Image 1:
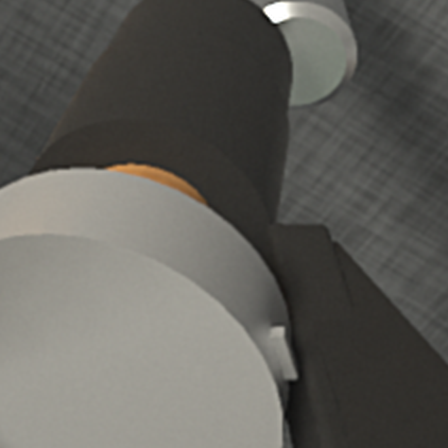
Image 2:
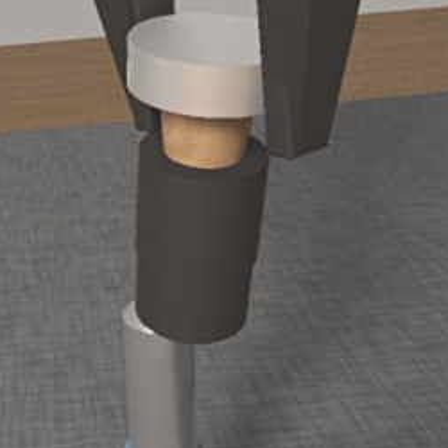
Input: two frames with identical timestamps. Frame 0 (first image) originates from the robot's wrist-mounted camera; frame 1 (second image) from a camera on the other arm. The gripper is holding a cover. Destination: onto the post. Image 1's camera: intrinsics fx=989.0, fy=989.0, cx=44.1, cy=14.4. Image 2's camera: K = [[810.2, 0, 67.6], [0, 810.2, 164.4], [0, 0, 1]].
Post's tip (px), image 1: [295, 61]
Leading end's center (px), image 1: [200, 67]
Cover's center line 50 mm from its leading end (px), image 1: [139, 239]
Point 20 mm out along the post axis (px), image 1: [305, 117]
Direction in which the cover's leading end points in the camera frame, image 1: [0.29, -0.38, 0.88]
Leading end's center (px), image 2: [190, 309]
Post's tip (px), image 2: [157, 307]
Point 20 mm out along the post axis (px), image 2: [155, 246]
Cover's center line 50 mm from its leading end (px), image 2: [204, 144]
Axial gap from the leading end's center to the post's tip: 8 mm
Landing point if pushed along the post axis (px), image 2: [191, 332]
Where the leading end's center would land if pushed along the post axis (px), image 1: [201, 48]

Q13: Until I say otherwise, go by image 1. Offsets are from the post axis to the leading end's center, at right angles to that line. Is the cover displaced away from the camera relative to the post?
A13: No

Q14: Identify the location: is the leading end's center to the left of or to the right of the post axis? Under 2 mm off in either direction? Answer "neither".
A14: Left
